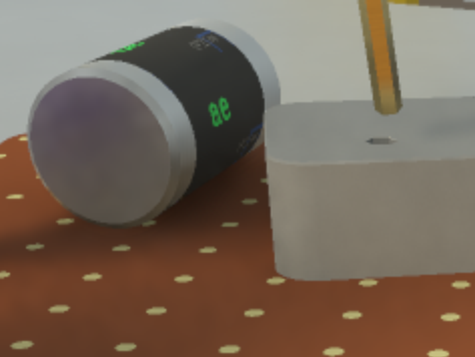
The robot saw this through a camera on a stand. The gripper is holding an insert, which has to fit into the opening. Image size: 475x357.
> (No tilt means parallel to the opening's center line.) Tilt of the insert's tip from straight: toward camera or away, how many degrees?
Away, 19°
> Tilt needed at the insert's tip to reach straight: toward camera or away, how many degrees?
Toward, 19°
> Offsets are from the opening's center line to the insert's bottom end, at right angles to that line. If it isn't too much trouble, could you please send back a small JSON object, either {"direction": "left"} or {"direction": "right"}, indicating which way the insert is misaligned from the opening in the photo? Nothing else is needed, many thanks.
{"direction": "right"}
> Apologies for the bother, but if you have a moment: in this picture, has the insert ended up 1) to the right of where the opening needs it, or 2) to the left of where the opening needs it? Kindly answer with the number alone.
1
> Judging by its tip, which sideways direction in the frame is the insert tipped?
Right
